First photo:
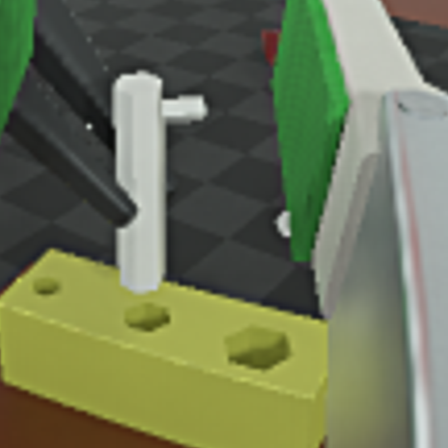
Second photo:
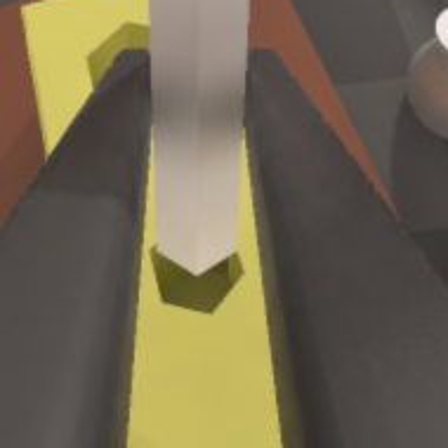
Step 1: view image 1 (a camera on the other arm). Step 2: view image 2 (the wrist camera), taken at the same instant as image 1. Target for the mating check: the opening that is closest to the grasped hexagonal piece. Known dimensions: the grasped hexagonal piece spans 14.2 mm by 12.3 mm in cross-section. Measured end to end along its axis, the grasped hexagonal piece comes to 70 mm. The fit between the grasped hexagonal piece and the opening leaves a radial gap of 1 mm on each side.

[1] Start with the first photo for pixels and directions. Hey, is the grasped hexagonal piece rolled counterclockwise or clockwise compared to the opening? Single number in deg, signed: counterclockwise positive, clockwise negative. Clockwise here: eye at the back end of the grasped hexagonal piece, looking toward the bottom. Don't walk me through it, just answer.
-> -17
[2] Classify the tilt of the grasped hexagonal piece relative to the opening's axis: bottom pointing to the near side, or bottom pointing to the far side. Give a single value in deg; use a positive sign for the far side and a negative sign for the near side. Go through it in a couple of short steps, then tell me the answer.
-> If it were straight, the grasped hexagonal piece would be seen about 54° from end-on
It's seen about 51° from end-on
Its back end leans 54 - 51 = 3° to the near side, so its bottom points to the far side
Final answer: +3
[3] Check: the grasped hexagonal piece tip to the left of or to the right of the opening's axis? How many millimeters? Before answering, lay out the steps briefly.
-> Bottom at x=141, y=279, opening at x=147, y=316
Gap along the axis ≈ 14.6 mm
Pushed straight in, it lands at x=142, y=315
Its miss has a component of 4.9 px left
Scale that way ≈ 3.09 px/mm
Offset = 4.9 / 3.09 = 1.6 mm
Final answer: Left, 1.6 mm
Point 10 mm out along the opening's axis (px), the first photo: x=146, y=292
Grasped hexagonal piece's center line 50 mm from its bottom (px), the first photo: x=139, y=145
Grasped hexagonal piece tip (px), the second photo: x=196, y=226
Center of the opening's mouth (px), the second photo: x=196, y=261
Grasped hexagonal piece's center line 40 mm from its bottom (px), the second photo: x=197, y=56
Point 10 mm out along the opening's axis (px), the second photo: x=194, y=230
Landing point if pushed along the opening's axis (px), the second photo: x=199, y=272
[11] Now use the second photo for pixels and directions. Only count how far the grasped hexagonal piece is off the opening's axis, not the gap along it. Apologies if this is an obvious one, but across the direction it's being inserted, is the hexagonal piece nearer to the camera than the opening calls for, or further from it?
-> nearer
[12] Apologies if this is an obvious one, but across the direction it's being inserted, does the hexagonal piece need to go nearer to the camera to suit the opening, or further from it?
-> further
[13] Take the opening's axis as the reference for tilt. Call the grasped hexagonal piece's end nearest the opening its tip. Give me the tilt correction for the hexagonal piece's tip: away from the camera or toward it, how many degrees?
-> Away from the camera, 2°
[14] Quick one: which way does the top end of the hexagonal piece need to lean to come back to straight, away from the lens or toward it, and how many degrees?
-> Toward the lens, 2°
